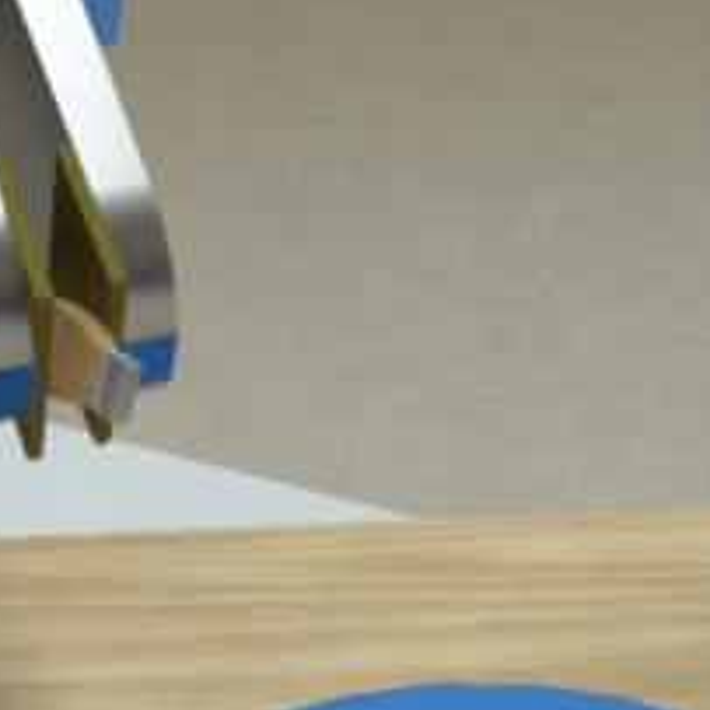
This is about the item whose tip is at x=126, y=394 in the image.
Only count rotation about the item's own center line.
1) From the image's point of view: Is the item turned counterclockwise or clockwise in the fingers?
Clockwise
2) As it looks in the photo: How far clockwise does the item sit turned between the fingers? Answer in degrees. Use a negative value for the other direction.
22
